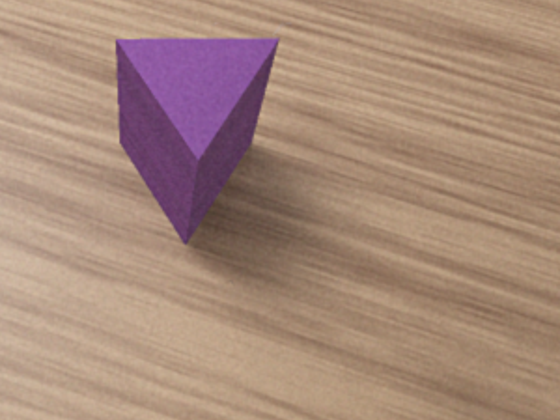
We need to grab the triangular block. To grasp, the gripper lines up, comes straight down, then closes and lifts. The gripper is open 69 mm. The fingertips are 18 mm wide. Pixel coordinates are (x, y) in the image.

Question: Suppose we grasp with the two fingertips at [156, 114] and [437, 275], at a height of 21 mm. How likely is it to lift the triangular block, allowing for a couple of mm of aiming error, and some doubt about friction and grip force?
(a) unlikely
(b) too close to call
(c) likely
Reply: a
